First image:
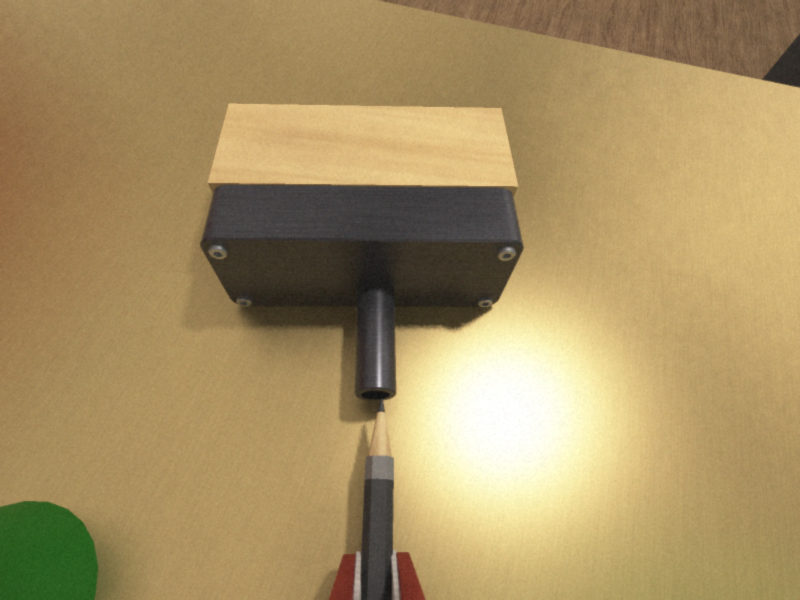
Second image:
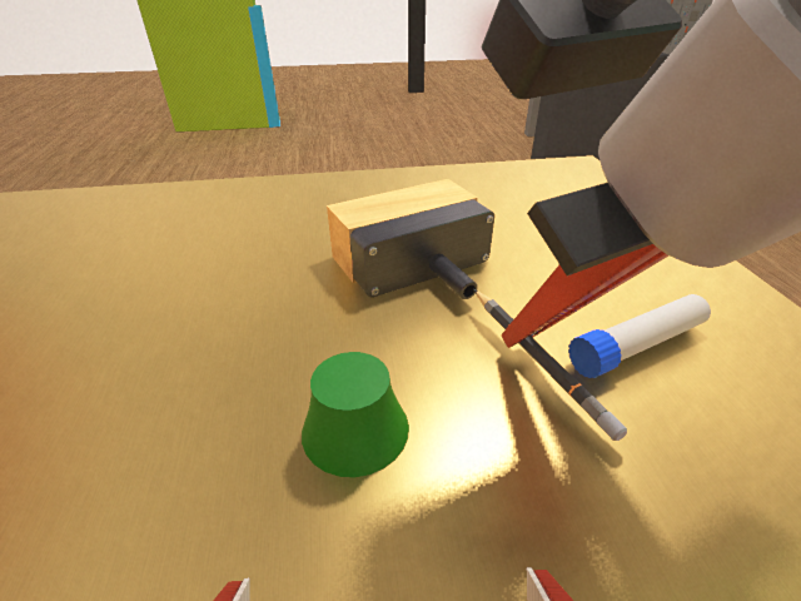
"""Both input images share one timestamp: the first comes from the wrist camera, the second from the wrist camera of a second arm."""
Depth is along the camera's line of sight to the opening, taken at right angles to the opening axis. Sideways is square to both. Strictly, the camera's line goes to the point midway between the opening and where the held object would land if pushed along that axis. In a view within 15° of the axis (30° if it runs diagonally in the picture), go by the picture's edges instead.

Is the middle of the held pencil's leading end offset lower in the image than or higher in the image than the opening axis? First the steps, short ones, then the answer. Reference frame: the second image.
Leading end at (473, 289), opening at (469, 290)
Gap along the axis ≈ 1.9 mm
Pushed straight in, it lands at (472, 287)
Its miss has a component of 4.2 px up in the image
Scale that way ≈ 1.62 px/mm
Offset = 4.2 / 1.62 = 2.6 mm
Answer: Higher
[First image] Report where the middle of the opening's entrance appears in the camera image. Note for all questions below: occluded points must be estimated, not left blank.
(375, 395)
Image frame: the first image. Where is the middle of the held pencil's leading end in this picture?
(381, 399)
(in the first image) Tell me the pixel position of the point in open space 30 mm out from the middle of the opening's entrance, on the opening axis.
(374, 501)
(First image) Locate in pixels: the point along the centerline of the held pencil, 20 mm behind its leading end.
(379, 469)
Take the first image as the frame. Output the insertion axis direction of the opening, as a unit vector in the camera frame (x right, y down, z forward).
[-0.01, -0.87, 0.50]
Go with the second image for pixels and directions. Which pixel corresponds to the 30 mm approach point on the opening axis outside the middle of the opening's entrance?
(499, 317)
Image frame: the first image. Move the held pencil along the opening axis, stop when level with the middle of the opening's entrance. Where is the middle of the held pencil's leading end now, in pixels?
(381, 393)
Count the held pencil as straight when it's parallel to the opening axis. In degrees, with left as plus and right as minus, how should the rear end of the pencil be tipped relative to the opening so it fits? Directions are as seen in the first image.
-2°
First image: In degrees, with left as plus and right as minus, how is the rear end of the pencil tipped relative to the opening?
+2°
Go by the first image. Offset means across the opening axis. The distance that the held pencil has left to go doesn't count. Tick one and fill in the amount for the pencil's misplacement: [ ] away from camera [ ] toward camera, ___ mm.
Toward camera, 1.8 mm
